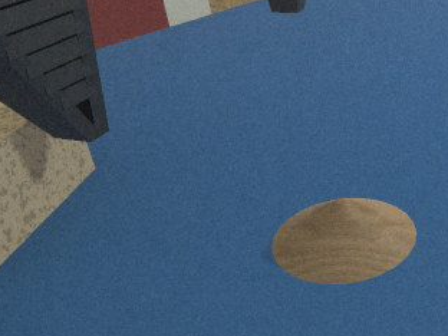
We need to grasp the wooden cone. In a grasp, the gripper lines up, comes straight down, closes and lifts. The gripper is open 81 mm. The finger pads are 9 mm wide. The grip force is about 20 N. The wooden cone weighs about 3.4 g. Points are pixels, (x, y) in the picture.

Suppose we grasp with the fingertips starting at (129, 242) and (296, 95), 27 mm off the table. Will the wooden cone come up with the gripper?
No.
